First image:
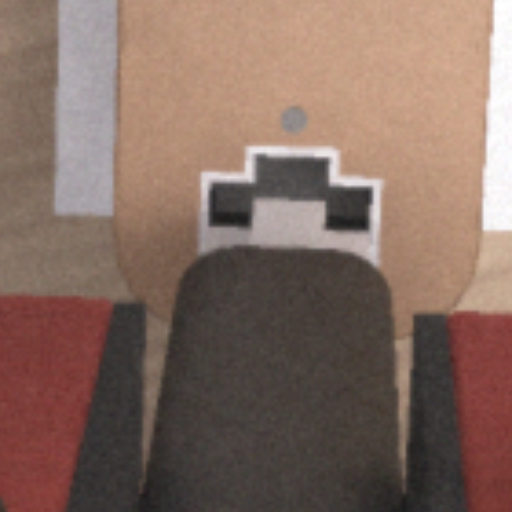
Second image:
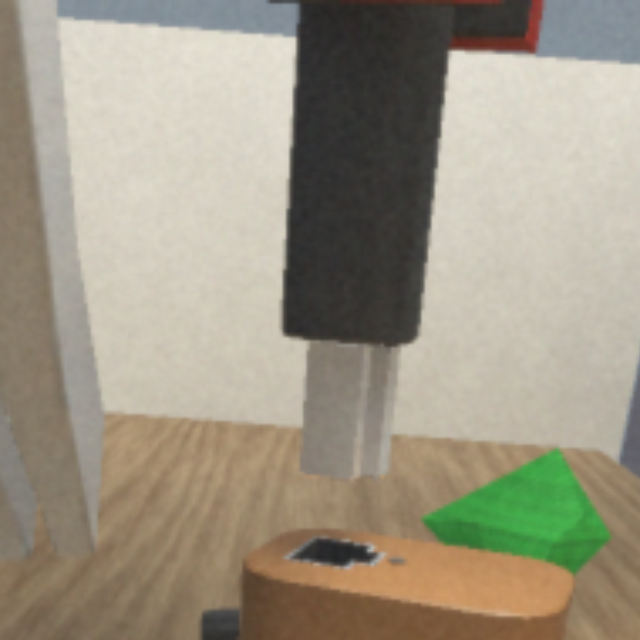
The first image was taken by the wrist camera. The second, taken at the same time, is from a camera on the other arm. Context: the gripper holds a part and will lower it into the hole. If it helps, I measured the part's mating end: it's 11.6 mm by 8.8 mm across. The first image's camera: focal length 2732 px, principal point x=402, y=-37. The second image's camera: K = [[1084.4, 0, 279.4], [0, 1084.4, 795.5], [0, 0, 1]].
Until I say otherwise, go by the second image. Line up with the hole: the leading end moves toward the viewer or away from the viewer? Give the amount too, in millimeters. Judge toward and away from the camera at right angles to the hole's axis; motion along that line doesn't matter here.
0.0 mm
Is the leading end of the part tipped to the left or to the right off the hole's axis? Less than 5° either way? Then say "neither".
neither
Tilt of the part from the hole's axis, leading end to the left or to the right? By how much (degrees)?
right, 1°
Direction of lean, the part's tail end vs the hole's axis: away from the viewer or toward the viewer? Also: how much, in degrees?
0°
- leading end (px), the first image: x=287, y=272
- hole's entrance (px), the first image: x=289, y=229
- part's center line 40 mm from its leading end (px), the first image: x=273, y=507
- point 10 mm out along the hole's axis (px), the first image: x=287, y=273
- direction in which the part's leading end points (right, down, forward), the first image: [-0.02, -0.23, 0.97]
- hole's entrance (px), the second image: x=331, y=552
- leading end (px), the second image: x=339, y=471
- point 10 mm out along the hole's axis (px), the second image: x=338, y=471
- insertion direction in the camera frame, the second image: [-0.07, 0.89, 0.45]
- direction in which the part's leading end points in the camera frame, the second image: [-0.06, 0.89, 0.45]
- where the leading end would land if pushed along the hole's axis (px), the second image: x=331, y=552
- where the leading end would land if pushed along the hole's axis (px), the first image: x=289, y=228
